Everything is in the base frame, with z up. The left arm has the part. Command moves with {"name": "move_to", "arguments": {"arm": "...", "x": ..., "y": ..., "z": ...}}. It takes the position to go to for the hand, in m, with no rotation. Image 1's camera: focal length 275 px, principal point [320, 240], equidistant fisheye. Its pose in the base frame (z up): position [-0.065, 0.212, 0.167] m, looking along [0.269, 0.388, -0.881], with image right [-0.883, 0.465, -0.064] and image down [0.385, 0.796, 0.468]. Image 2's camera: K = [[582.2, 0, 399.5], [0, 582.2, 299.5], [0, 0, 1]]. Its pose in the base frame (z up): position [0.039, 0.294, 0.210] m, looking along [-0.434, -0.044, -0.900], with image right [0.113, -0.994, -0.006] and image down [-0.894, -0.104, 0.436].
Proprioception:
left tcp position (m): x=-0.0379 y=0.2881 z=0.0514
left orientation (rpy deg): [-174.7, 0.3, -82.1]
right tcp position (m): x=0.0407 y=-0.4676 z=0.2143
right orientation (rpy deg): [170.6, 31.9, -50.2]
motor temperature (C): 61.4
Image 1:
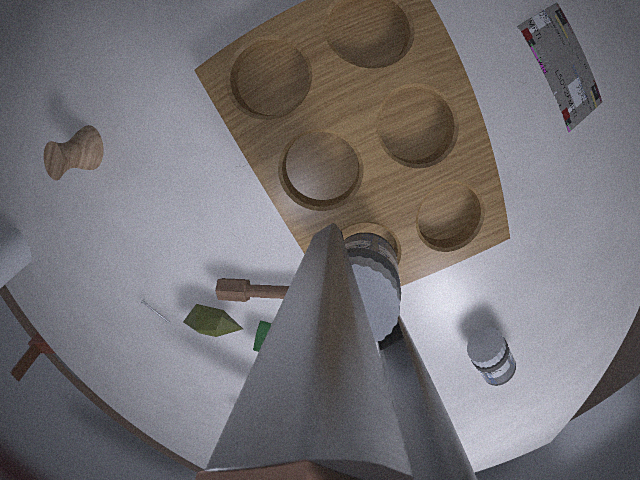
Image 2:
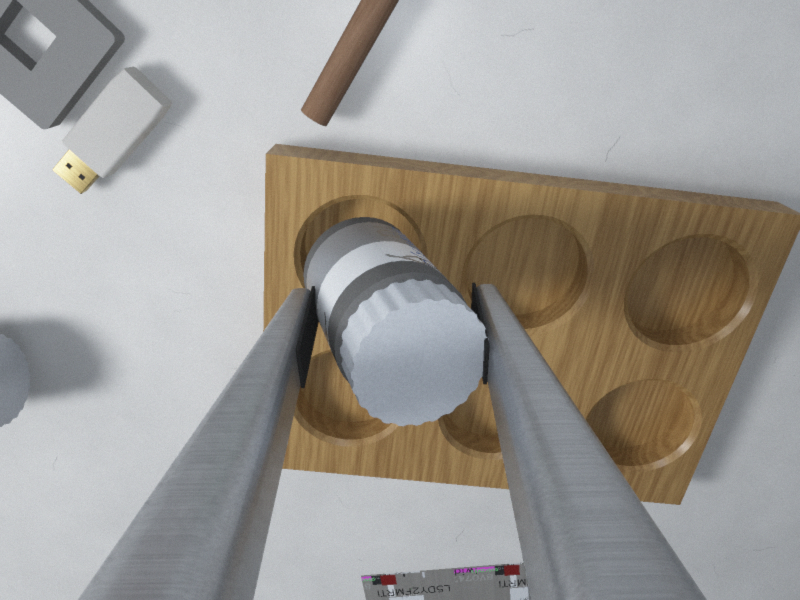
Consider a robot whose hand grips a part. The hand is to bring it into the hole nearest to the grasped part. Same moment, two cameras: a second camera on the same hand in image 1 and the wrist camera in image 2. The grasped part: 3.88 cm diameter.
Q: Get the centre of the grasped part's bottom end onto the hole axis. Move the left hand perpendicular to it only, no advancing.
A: {"name": "move_to", "arguments": {"arm": "left", "x": -0.0380, "y": 0.2880, "z": 0.0514}}
